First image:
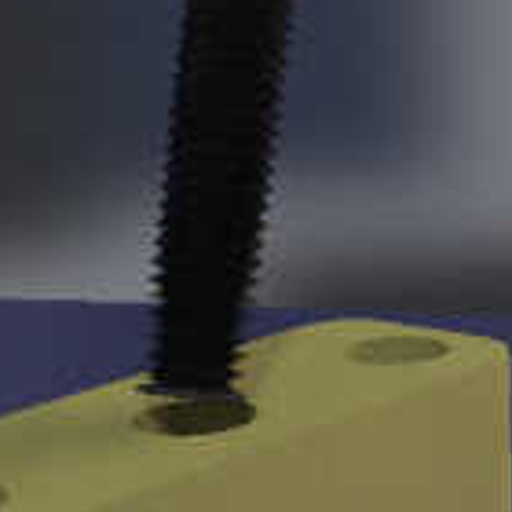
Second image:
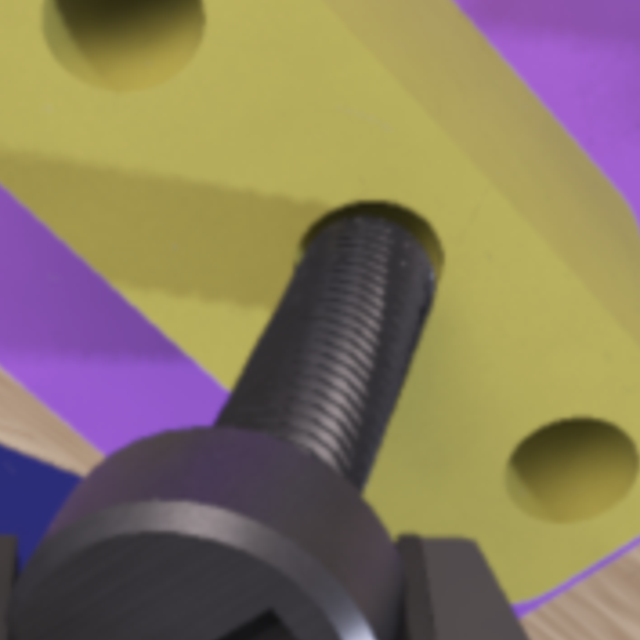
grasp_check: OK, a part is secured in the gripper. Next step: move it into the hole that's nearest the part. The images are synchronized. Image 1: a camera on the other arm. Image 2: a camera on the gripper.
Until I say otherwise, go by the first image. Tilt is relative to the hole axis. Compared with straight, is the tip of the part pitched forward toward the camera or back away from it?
The tip is pitched forward toward the camera.
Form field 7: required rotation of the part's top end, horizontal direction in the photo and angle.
Left, 12°
